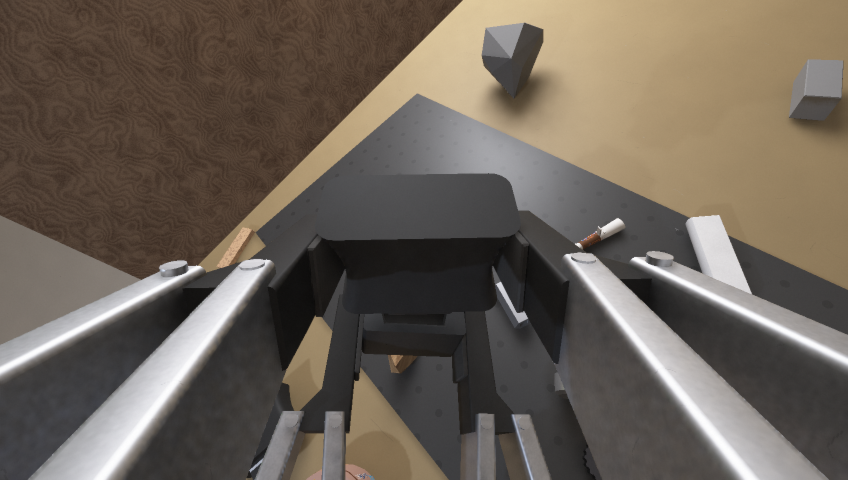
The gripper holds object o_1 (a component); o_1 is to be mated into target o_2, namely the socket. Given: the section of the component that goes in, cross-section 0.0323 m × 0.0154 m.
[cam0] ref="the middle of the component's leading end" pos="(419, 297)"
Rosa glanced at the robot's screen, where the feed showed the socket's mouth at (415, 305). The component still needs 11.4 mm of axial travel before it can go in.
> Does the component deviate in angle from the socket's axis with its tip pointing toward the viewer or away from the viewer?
away

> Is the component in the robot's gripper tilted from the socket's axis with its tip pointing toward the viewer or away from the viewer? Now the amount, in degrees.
2° away

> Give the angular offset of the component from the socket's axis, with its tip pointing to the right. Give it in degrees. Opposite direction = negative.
+9

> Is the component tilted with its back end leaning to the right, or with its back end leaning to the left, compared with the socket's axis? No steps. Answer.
left

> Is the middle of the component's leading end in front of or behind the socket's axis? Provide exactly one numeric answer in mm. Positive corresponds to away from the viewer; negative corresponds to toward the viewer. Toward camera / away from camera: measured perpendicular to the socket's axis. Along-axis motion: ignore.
-2

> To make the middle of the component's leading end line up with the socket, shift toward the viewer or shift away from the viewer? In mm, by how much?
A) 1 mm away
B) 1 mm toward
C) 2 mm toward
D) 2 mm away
D
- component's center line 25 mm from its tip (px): (419, 259)
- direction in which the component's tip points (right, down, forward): [0.00, 0.63, 0.78]
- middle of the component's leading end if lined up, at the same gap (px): (419, 291)
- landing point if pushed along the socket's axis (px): (415, 311)
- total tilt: 9°
